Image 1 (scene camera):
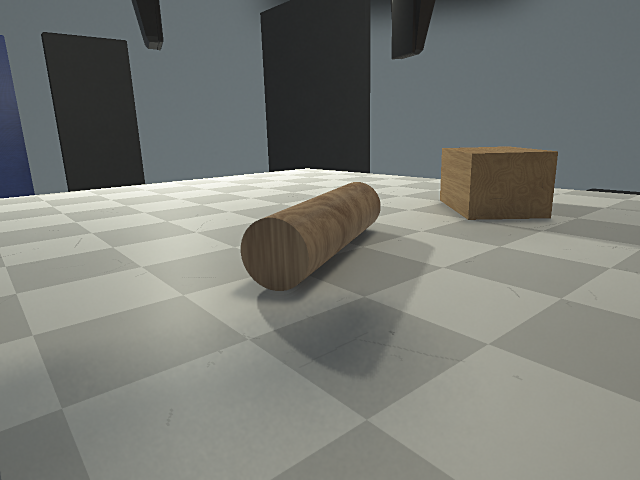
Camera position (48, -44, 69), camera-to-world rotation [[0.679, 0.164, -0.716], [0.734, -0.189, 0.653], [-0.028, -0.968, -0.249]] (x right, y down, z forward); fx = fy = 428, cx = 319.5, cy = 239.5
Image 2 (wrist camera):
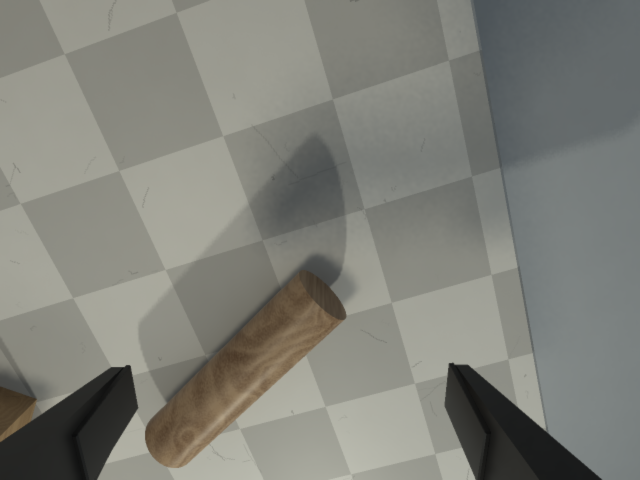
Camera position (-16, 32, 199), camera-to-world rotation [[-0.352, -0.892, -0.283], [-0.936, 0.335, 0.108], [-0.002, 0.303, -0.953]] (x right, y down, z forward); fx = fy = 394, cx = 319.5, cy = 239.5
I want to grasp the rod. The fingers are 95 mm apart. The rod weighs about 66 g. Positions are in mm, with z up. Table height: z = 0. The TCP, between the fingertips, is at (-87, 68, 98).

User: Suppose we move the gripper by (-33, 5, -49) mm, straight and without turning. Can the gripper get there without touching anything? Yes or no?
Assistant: Yes

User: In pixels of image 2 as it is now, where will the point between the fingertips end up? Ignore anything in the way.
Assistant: (314, 375)

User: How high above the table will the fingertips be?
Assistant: 49 mm

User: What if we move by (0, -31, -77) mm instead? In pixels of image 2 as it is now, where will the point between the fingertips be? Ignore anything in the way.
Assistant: (361, 261)

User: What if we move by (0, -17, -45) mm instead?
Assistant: (337, 301)

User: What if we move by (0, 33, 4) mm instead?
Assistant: (188, 426)

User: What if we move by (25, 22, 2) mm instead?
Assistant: (186, 344)
